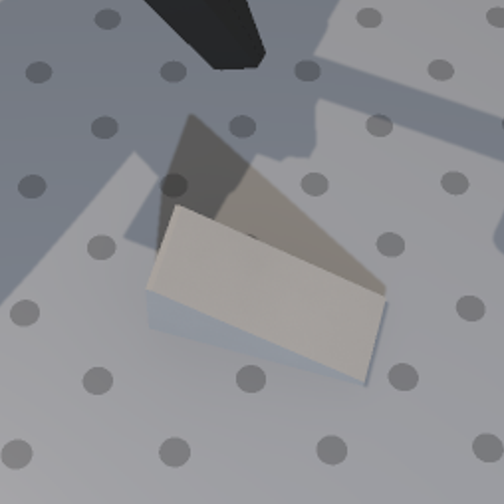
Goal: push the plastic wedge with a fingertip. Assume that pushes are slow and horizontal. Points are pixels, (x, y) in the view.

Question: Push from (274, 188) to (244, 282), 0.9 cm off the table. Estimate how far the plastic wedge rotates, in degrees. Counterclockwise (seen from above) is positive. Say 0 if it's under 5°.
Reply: 0

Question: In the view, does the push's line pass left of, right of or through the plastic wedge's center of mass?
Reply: Through it
